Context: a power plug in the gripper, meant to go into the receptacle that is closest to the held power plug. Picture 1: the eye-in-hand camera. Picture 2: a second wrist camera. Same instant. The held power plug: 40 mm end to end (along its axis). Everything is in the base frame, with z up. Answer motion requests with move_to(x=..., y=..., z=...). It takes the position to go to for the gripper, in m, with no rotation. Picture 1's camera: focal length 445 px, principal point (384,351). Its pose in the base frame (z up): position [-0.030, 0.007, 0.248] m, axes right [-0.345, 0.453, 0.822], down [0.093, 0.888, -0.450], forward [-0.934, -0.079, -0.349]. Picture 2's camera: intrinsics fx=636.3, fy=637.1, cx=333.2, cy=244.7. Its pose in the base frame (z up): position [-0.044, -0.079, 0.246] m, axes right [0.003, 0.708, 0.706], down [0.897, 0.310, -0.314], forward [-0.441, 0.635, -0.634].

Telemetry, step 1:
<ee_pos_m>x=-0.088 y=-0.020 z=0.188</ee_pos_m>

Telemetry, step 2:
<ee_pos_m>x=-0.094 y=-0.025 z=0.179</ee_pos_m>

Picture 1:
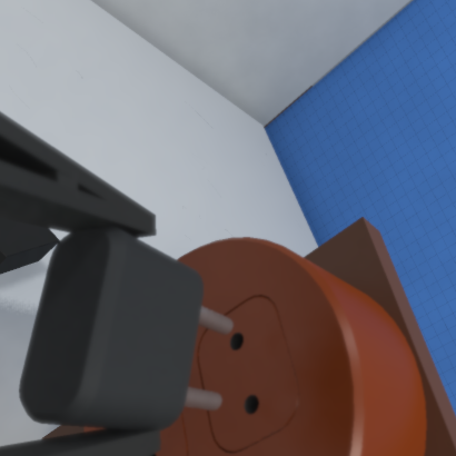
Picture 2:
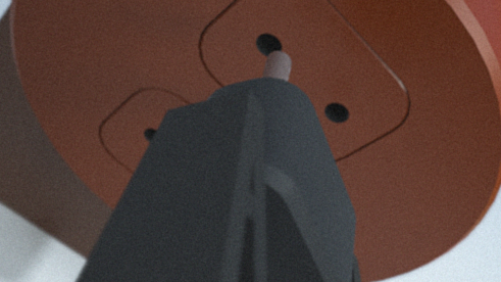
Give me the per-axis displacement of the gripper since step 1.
x=-0.006 y=-0.005 z=-0.009

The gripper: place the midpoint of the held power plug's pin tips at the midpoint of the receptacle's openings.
move_to(x=-0.103, y=-0.022, z=0.177)

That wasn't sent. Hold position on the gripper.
move_to(x=-0.094, y=-0.025, z=0.179)
